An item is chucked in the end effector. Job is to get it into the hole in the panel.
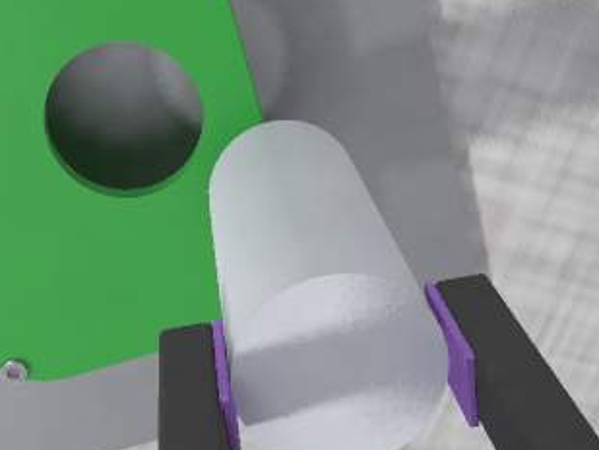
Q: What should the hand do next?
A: Tilt the item's rear end 3° away from the camera, pivoting on its tip. Shift the item 26.5 mm left and 14.9 mm toward the camera. Then push it straight in.
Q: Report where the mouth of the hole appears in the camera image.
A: (124, 122)
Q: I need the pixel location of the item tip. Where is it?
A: (283, 193)
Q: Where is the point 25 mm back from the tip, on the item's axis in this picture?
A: (298, 242)
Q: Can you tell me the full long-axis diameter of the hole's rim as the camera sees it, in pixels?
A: 162
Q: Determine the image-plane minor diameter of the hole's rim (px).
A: 155
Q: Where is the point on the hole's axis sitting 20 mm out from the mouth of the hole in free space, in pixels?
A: (122, 159)
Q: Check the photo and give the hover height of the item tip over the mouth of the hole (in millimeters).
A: 7.8
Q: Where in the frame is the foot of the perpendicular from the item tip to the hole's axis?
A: (124, 136)
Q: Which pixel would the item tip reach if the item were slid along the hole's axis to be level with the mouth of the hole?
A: (278, 178)
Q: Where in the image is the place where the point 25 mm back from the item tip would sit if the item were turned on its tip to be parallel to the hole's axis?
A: (300, 249)
